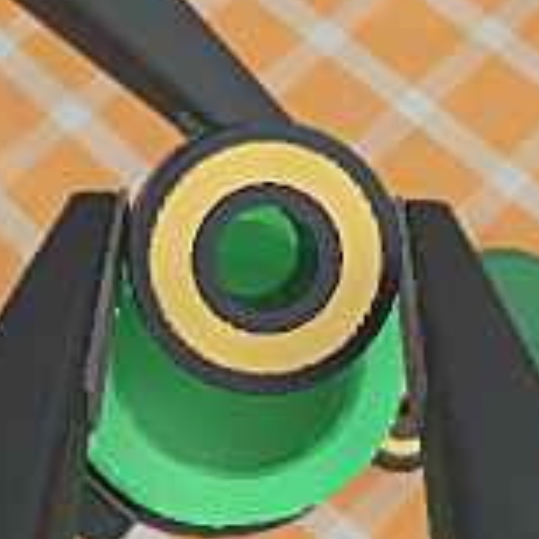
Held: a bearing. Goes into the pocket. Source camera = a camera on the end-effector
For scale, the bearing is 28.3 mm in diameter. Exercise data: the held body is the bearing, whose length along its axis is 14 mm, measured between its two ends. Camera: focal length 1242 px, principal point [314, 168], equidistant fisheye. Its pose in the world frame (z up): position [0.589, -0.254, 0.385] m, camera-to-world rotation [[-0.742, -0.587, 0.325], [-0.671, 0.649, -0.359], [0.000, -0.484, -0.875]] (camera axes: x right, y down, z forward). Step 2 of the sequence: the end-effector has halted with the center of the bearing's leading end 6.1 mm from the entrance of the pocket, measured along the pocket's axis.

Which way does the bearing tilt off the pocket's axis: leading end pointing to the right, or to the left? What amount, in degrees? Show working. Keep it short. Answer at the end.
Leading end at [250, 248]
10 mm back along its center line: [262, 256]
If it were straight, that would be at [266, 226]
The difference has a component of 2.6 px to the left
At about 9.43 px/mm, that's 2.6 / 9.43 = 0.3 mm
Its back end leans asin(0.3 / 10) = 2° that way, so its leading end points to the right
Final answer: 2° right
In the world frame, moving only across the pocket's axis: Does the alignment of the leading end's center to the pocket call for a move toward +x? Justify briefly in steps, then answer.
Move to the right ≈ -0.4 mm, along [-0.70, -0.69, -0.21]
Move toward the bottom of the picture ≈ 10.2 mm, along [-0.66, 0.73, -0.20]
x: -0.4 × -0.7 + 10.2 × -0.66 = -6.5 mm
Final answer: no
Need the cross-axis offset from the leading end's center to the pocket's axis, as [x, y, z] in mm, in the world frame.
[-6.4, 7.7, -1.9]
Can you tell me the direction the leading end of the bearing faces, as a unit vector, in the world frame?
[0.46, -0.25, -0.85]
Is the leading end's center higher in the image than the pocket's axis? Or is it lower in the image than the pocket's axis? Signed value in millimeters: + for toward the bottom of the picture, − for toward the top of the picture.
-10.2
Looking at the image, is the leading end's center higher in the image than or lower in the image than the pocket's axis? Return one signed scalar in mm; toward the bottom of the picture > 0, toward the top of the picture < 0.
-10.2
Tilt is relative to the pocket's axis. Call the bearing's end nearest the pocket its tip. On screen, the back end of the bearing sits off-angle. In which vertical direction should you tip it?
Up
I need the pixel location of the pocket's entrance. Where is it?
[237, 346]
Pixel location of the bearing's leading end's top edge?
[258, 122]
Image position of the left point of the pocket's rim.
[112, 341]
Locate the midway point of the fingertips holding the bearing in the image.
[260, 212]
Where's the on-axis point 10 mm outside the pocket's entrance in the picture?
[251, 332]
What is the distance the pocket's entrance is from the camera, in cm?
14.3 cm
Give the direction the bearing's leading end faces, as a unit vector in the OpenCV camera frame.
[-0.17, -0.01, 0.98]
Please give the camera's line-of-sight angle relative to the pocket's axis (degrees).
13
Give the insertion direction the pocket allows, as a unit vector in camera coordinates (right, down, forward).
[-0.21, 0.30, 0.93]
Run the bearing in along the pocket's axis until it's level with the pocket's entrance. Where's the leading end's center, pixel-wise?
[242, 260]
